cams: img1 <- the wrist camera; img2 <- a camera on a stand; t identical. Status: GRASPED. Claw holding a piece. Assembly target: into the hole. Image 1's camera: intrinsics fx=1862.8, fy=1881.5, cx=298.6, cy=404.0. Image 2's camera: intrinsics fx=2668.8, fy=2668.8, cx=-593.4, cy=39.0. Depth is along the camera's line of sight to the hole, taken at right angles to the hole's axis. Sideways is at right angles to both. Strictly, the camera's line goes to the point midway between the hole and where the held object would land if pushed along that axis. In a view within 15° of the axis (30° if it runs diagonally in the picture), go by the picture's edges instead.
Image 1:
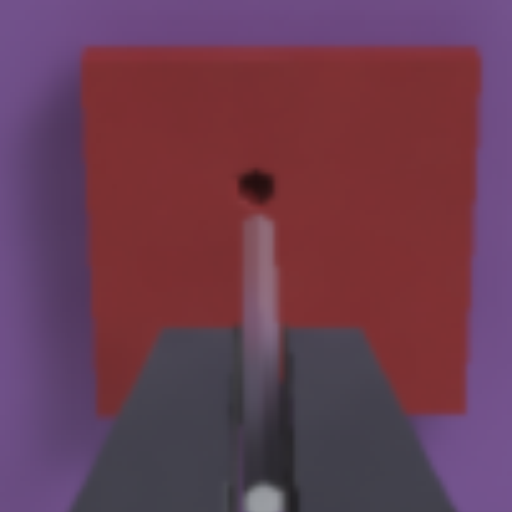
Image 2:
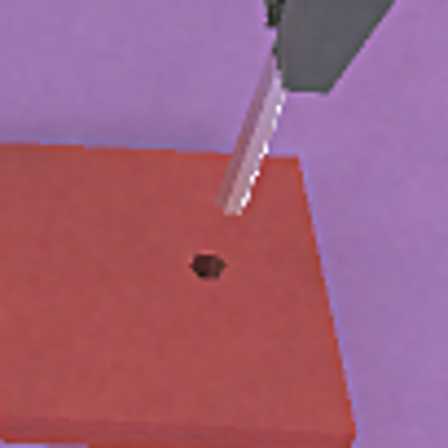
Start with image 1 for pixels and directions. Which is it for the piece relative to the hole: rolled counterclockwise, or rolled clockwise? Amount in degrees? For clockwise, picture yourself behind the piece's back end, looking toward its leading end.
Can't tell exactly from this view: somewhere between 12° clockwise and 24° counterclockwise. A closer look or another angle would help.

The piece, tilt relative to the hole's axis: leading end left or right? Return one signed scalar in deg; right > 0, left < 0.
0

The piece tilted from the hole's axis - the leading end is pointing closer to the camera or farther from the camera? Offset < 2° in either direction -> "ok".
ok

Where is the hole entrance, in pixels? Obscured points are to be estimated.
(256, 188)

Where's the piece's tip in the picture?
(257, 229)

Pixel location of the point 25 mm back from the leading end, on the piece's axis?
(260, 338)

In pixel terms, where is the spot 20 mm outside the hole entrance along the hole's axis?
(255, 263)

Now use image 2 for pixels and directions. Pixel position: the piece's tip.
(229, 203)

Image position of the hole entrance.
(207, 265)

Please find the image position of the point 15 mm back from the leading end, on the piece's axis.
(262, 116)

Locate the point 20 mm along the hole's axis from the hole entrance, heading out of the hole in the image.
(248, 152)

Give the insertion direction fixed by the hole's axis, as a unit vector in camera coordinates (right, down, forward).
[0.00, 0.67, 0.74]

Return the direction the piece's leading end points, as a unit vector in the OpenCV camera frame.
[0.00, 0.67, 0.74]

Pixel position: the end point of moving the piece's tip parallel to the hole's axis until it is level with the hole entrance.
(206, 266)

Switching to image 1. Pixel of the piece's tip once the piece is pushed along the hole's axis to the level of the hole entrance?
(257, 189)
